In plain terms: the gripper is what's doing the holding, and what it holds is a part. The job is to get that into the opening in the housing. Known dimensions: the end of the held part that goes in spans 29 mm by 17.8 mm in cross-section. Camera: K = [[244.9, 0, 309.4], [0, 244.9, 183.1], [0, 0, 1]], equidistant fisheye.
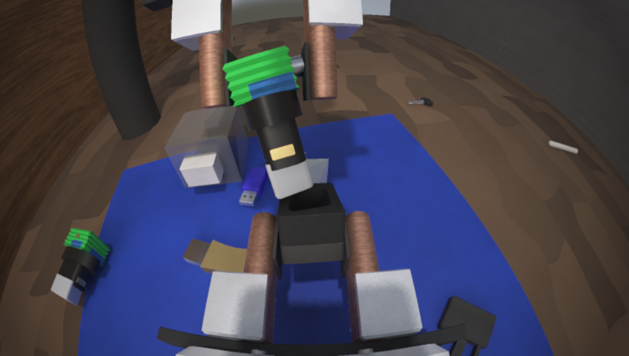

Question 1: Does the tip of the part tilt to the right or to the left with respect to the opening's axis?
Right
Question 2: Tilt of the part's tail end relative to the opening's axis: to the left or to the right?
Left
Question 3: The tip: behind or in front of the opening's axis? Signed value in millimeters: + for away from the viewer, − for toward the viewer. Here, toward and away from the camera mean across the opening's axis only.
6.1
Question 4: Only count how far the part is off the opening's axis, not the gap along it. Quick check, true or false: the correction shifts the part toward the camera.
True
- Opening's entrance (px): (308, 196)
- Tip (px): (294, 184)
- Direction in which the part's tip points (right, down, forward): [0.26, 0.91, 0.31]
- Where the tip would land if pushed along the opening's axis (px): (295, 192)
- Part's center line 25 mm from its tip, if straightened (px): (291, 133)
